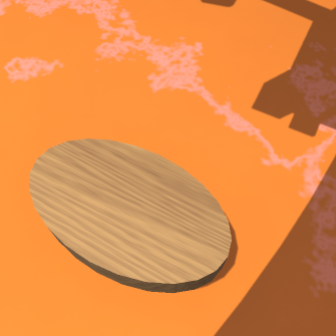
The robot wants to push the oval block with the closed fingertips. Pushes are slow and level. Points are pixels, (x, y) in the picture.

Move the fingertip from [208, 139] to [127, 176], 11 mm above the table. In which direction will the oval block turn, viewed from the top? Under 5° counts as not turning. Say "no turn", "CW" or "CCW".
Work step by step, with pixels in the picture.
In the picture, it goes mostly left.
The center of mass is at [128, 212].
The push's line passes above the center of mass.
Pushing left, above the center of mass, turns it counterclockwise.
Answer: CCW
